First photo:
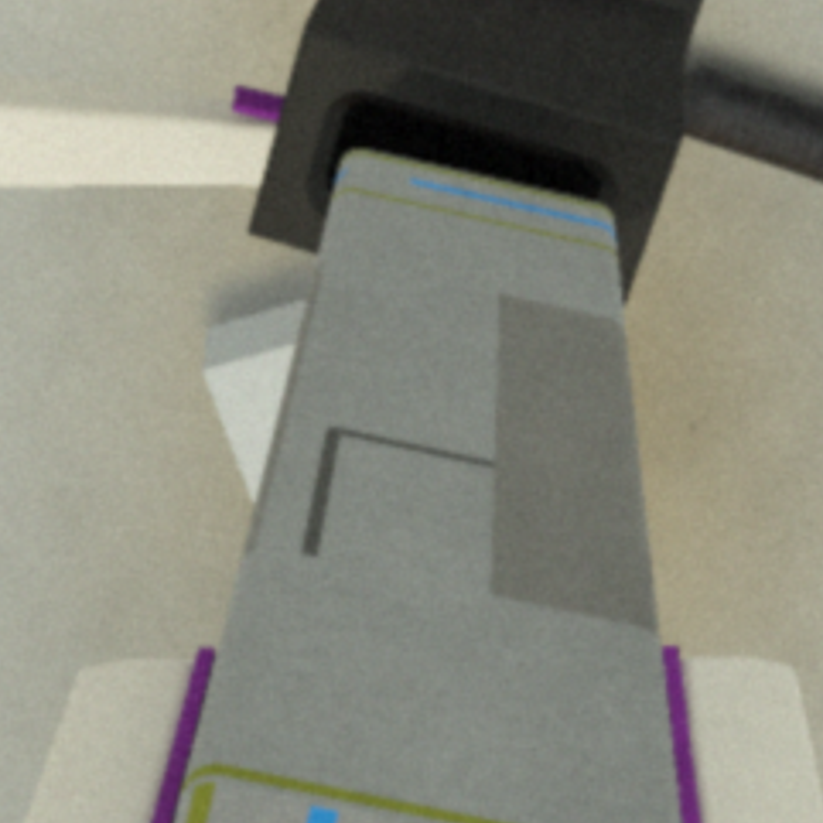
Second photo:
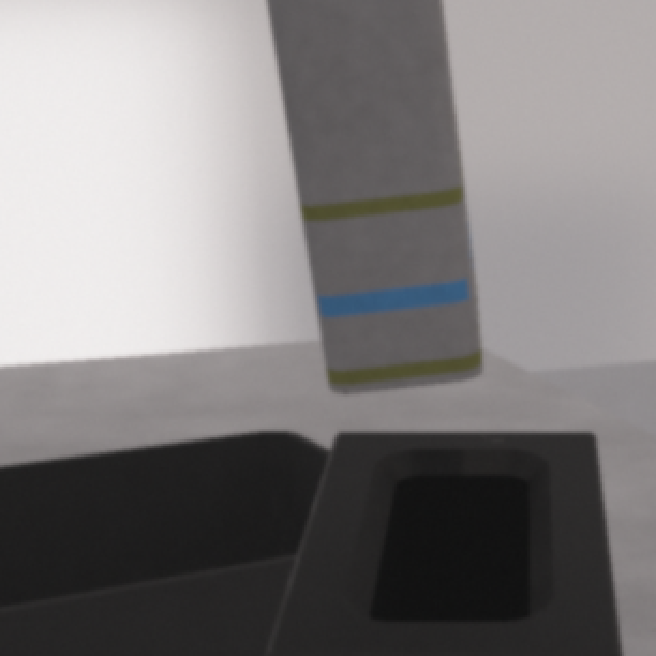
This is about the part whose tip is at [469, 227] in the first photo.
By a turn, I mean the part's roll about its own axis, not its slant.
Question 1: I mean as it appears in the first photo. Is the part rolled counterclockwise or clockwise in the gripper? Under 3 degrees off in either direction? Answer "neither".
Clockwise
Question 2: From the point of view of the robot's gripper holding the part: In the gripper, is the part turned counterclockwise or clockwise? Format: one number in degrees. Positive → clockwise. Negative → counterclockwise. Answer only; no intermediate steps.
14
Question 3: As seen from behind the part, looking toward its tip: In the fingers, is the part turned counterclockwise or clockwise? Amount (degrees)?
Clockwise, 14 degrees
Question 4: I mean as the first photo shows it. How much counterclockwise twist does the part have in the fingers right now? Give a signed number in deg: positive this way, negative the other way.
-14
